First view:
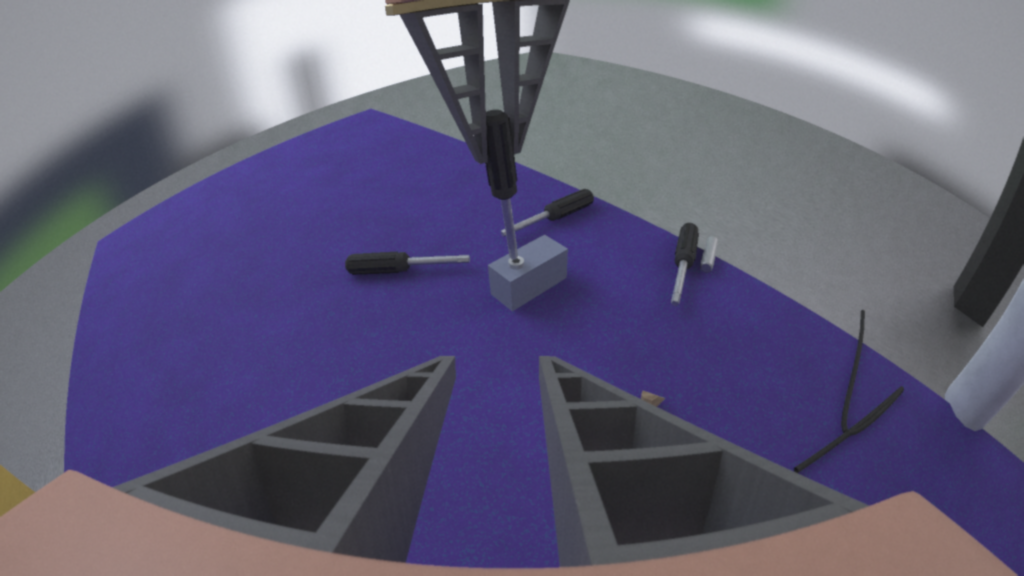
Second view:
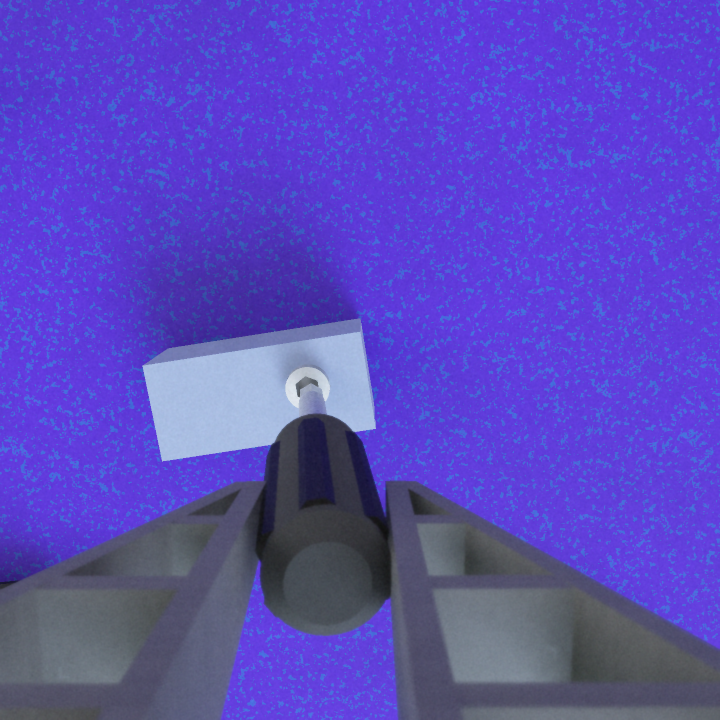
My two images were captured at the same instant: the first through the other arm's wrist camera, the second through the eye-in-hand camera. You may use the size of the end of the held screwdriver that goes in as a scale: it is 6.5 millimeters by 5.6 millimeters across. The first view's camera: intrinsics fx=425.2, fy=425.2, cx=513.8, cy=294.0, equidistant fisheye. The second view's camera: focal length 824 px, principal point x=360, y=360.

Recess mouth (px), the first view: x=516, y=260
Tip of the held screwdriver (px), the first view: x=513, y=257
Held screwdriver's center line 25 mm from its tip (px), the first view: x=509, y=229
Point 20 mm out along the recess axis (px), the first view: x=514, y=238
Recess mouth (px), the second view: x=307, y=388
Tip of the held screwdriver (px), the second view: x=311, y=395
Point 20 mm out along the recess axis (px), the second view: x=302, y=406
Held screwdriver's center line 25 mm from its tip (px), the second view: x=313, y=418
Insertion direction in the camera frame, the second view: [0.00, -0.17, 0.99]
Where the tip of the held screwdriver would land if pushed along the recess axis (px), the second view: x=311, y=392
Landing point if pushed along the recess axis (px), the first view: x=514, y=260
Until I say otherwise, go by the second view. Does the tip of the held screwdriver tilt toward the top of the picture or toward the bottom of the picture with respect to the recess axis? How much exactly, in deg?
0°
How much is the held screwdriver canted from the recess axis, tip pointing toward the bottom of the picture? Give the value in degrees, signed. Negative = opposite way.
0
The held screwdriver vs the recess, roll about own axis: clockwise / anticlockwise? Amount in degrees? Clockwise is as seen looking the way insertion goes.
9° clockwise
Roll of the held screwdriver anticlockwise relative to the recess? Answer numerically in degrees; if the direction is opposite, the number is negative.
-9
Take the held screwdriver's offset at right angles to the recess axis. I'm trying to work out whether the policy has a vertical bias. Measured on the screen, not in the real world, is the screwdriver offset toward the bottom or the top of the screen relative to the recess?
Bottom
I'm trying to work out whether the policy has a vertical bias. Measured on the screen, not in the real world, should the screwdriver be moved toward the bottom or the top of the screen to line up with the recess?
Top
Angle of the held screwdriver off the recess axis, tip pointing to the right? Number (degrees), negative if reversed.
-4
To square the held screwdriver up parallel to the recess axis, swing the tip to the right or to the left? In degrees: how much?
4° right
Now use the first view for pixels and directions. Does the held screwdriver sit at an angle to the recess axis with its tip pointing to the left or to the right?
Right
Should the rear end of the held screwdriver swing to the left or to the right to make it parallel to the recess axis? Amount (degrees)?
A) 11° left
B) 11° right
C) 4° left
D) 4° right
D
